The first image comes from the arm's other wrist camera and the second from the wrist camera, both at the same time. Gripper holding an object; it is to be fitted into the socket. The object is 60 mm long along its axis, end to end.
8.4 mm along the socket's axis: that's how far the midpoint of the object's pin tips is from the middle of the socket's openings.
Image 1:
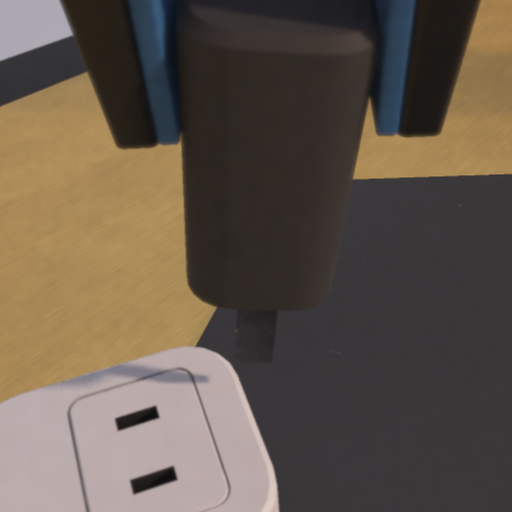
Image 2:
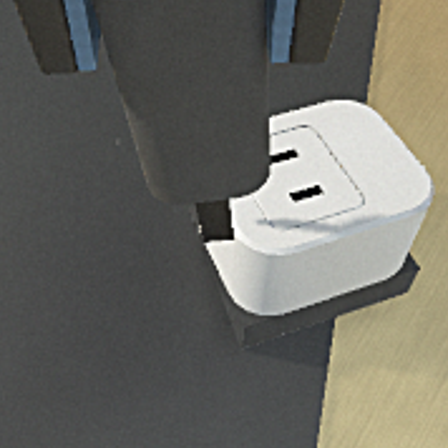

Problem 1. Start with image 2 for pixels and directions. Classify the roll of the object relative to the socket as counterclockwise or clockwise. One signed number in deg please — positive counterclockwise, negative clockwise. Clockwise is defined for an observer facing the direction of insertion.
-18.6
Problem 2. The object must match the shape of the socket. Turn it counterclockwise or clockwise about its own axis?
counterclockwise
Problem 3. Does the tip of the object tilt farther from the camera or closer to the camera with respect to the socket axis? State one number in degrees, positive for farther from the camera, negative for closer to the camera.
3.0
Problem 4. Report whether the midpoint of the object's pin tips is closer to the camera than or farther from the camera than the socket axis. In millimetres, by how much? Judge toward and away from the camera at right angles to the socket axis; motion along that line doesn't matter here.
closer, 21 mm
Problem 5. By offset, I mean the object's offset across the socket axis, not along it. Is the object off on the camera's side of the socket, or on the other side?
the camera's side
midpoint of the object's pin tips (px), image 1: x=253, y=331
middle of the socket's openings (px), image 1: x=145, y=448
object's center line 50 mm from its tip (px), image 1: x=273, y=66
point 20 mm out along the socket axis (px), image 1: x=119, y=384
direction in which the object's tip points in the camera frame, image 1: [-0.07, 0.62, 0.78]
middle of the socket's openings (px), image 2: x=294, y=174
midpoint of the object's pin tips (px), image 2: x=217, y=214
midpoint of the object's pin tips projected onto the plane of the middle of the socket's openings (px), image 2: x=216, y=238
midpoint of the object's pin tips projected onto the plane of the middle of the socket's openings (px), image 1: x=256, y=358
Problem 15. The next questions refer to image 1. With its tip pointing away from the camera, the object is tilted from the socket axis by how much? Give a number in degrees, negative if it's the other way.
-0.4
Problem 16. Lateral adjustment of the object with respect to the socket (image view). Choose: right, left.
Left
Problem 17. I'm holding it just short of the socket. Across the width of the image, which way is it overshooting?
To the right.
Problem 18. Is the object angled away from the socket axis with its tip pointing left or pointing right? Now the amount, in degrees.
left, 6.7°
